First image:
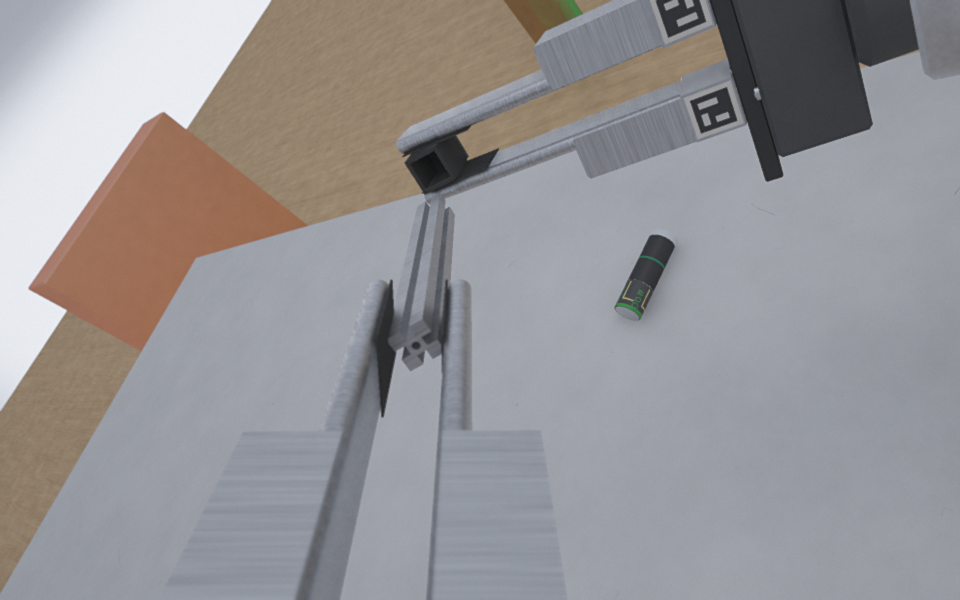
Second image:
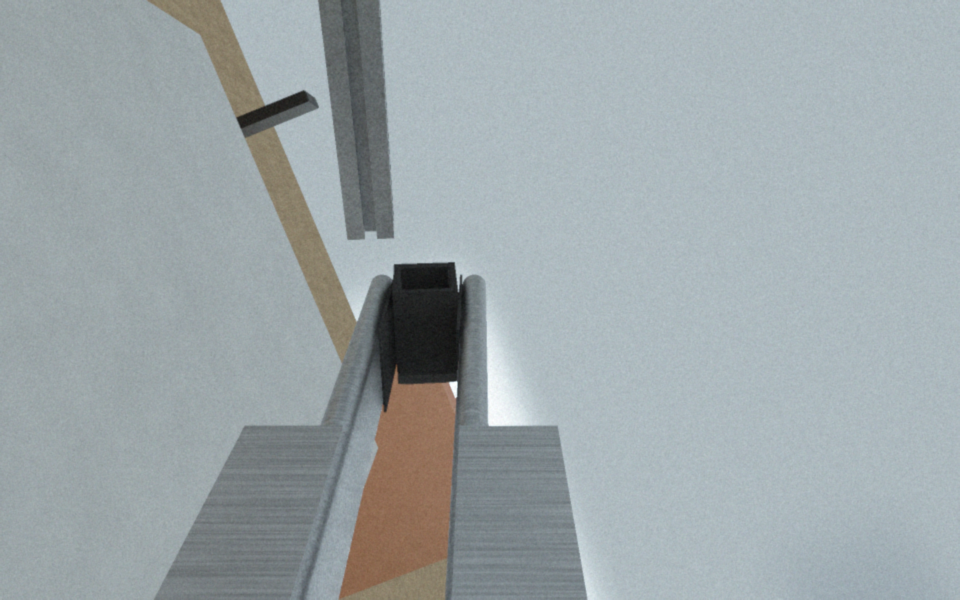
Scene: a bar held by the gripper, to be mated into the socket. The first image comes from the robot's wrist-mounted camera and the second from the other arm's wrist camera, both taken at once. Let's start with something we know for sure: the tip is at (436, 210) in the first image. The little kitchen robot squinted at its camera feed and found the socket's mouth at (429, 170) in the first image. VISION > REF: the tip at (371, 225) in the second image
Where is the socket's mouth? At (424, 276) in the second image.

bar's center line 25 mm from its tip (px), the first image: (432, 232)
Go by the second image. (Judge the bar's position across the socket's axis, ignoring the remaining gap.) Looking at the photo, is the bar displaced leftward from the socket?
Yes
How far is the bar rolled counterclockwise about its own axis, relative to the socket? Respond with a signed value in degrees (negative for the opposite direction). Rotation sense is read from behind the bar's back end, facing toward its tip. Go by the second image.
1
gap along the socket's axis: 13 mm
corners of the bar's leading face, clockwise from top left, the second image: (349, 213), (393, 211), (394, 238), (347, 240)
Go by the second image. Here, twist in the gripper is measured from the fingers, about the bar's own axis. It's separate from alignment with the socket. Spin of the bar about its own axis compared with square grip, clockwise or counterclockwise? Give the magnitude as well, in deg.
32° counterclockwise
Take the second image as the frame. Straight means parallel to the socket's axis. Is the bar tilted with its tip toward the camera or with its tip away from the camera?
It's tilted 14° with its tip away from the camera.
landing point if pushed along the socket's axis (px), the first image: (444, 196)
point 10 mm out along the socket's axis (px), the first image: (423, 180)
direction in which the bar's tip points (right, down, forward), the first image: [-0.01, -0.42, 0.91]
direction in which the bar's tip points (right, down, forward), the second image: [-0.03, 0.74, 0.67]
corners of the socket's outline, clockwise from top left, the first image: (409, 164), (434, 151), (450, 177), (425, 189)
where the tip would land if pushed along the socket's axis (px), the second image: (375, 276)
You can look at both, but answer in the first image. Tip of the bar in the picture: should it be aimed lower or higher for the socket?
higher
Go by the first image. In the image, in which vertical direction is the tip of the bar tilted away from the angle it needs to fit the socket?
Down
